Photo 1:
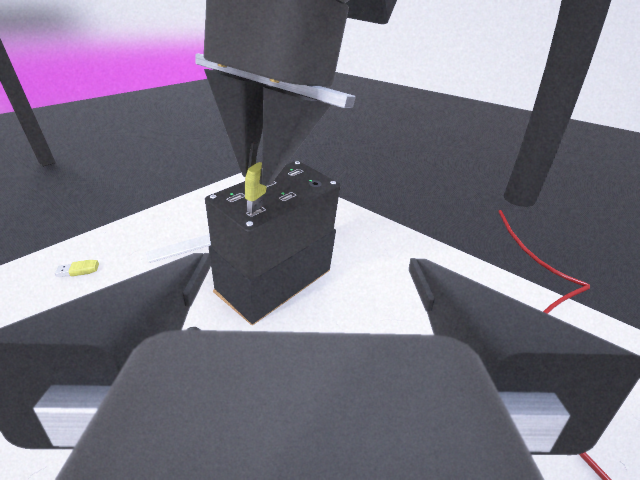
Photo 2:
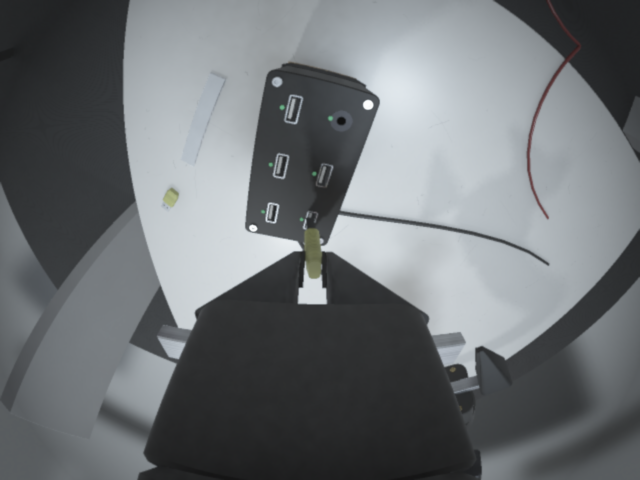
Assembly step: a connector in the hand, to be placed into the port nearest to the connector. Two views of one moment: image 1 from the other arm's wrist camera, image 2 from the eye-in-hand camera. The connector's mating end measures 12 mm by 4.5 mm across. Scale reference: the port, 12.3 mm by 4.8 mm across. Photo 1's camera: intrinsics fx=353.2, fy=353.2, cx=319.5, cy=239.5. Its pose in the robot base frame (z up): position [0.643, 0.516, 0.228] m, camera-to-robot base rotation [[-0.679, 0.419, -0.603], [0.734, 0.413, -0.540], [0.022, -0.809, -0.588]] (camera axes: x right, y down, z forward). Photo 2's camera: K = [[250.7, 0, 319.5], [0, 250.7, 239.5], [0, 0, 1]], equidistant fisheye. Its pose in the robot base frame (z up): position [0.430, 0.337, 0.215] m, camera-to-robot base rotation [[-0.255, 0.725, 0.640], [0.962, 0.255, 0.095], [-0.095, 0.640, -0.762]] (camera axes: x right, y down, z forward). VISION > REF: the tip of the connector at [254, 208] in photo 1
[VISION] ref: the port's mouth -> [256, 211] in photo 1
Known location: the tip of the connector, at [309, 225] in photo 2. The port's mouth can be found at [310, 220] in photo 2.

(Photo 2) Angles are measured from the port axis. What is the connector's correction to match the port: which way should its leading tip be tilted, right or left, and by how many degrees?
Right, 6 degrees

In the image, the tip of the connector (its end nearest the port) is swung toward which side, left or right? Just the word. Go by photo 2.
left

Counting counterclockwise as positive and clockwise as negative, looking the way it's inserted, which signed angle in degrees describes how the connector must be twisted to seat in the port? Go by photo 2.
-13°

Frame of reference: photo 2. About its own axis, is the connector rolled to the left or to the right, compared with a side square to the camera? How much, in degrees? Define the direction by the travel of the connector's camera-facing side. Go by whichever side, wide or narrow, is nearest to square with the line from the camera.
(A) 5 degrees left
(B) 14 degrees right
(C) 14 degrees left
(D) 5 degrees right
D
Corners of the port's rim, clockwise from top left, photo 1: [246, 213], [260, 206], [265, 209], [251, 216]
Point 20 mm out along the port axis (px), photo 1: [255, 186]
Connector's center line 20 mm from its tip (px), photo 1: [256, 184]
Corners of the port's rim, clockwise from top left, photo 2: [308, 211], [317, 213], [311, 229], [304, 228]
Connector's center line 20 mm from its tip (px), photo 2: [312, 250]
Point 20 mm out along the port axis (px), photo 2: [309, 244]
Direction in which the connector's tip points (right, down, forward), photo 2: [-0.10, -0.68, 0.72]
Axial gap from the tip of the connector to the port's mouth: 2.9 mm
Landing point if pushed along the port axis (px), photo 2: [310, 222]
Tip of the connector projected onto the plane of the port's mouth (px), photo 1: [255, 212]
